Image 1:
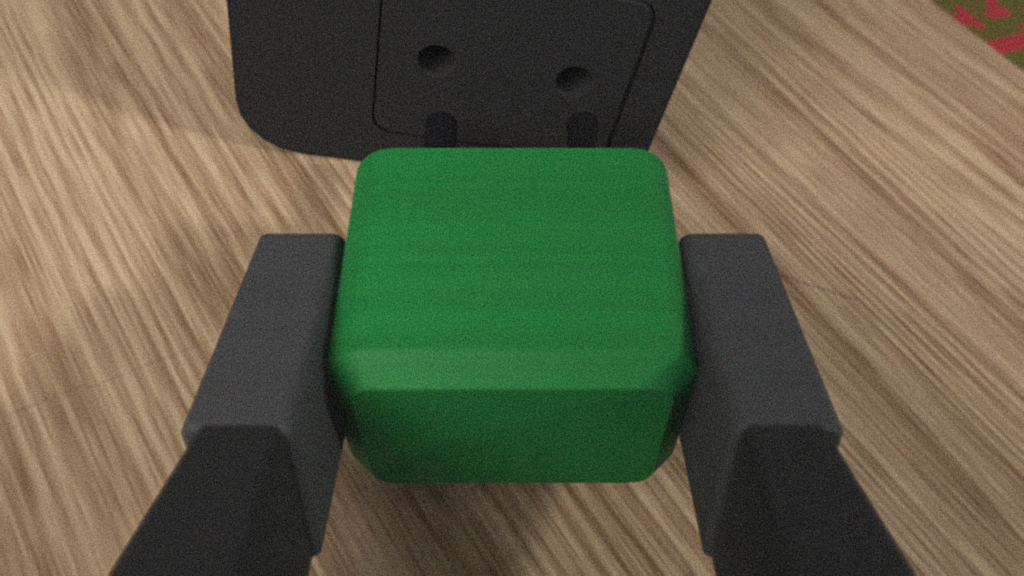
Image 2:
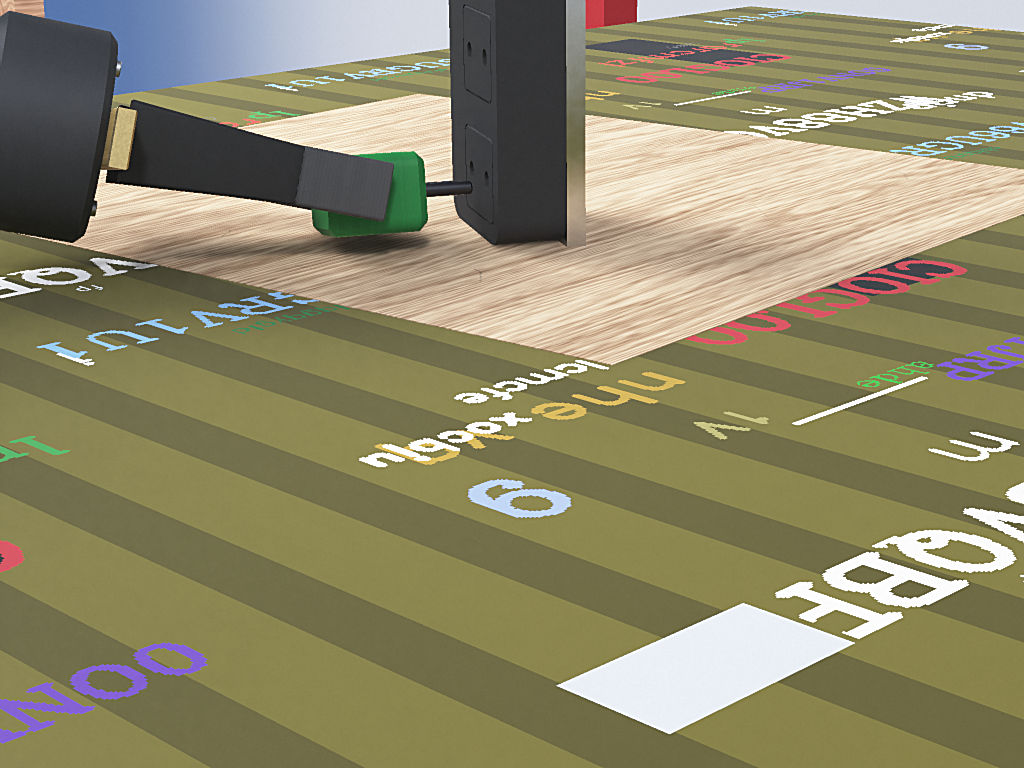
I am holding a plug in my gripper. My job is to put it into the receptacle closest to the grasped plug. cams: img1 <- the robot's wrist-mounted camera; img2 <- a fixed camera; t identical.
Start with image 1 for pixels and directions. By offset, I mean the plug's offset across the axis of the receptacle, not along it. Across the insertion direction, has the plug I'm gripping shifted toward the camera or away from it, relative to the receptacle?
It has shifted away from the camera.
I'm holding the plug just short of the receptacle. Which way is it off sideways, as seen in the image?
Right.
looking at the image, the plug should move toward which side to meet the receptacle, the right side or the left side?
the left side
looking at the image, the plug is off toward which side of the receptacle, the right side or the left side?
the right side
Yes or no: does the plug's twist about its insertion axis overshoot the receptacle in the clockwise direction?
No
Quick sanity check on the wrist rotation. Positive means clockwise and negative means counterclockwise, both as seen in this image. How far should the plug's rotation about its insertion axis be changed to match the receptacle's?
10°
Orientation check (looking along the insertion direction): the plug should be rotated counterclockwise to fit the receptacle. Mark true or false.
False
